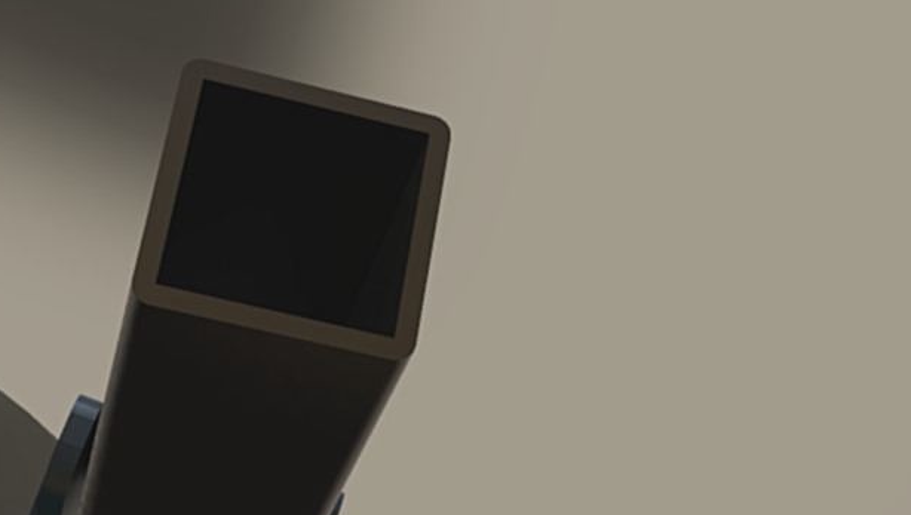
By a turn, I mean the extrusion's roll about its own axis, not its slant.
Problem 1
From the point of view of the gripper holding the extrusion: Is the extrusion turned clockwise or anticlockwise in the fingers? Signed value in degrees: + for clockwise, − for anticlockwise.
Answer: 9
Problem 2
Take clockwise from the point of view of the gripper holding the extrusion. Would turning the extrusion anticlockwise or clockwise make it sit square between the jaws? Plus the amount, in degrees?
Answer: Anticlockwise, 9°
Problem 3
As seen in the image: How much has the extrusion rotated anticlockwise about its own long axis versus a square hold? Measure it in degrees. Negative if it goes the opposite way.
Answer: 9
